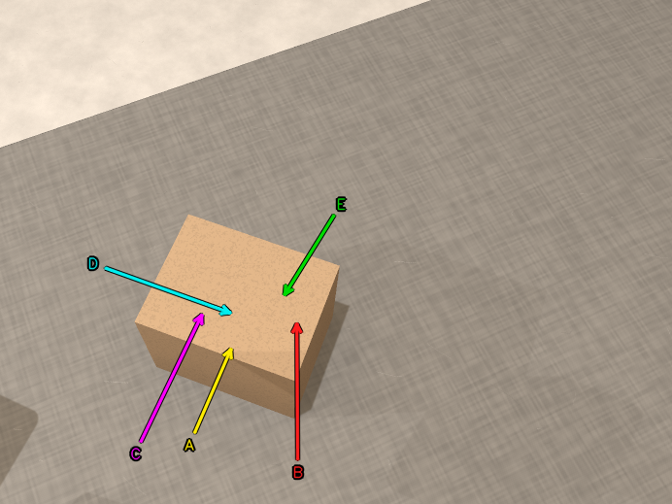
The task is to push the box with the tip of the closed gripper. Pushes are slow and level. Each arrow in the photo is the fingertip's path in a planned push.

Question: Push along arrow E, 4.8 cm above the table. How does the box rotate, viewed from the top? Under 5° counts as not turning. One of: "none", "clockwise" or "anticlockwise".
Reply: clockwise
